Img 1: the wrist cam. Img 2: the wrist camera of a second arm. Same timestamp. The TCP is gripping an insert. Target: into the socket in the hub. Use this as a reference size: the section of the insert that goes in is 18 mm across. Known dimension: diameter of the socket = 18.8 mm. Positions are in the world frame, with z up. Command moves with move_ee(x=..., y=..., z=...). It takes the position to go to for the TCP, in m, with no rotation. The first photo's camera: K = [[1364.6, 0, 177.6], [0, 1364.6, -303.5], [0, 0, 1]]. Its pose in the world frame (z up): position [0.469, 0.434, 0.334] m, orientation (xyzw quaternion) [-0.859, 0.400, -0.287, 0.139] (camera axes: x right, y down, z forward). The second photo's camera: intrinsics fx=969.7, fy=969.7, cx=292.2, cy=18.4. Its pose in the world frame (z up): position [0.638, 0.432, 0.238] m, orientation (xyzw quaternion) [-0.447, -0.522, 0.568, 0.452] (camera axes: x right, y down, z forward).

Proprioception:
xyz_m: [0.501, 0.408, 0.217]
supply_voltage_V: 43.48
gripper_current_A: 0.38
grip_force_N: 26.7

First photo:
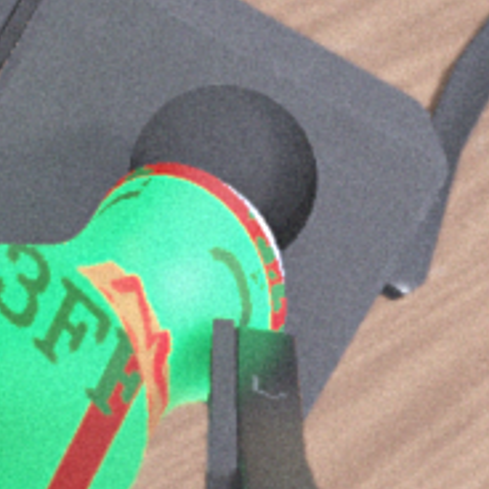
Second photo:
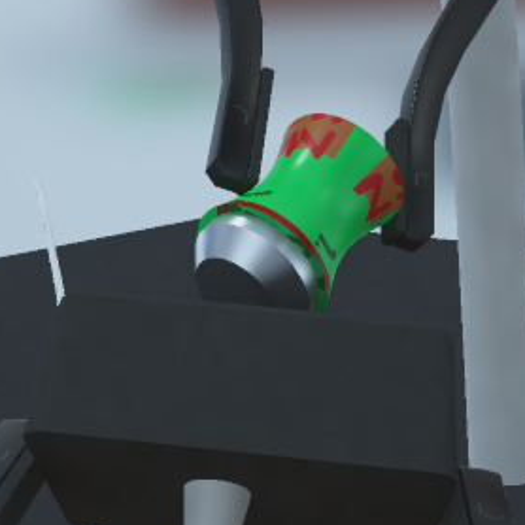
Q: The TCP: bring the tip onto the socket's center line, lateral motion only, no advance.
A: move_ee(x=0.504, y=0.410, z=0.219)
